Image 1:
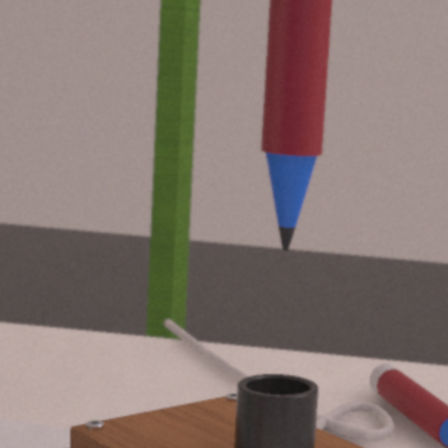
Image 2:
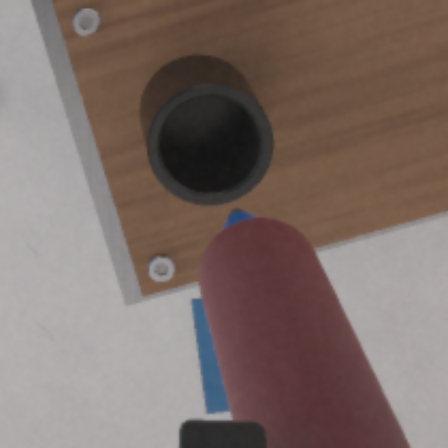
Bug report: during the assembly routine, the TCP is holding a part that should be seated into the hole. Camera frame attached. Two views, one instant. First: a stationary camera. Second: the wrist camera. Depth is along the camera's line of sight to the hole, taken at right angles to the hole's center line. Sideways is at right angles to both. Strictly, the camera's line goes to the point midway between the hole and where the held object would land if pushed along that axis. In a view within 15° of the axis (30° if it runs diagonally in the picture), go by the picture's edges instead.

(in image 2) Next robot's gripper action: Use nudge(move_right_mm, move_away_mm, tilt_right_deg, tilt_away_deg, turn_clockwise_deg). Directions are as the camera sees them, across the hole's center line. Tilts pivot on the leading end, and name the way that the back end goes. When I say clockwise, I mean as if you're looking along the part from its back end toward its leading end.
nudge(-0.1, 0.3, 0, 0, 0)
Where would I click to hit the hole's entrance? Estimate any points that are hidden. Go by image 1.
[278, 384]
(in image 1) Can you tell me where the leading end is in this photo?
[285, 249]
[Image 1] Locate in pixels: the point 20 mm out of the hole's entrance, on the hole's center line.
[282, 318]
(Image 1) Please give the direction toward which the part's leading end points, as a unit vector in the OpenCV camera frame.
[-0.08, 0.99, 0.15]
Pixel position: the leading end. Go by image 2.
[236, 212]
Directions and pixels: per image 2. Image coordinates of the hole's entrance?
[210, 146]
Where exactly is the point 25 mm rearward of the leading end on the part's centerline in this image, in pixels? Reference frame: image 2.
[256, 267]
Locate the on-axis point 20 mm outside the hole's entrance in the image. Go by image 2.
[222, 177]
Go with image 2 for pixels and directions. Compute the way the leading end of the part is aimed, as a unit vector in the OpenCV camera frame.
[0.02, -0.21, 0.98]
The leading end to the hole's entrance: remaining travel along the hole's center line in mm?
40 mm
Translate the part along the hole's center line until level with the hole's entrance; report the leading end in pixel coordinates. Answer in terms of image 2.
[210, 144]
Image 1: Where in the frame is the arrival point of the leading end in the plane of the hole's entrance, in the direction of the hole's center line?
[277, 384]
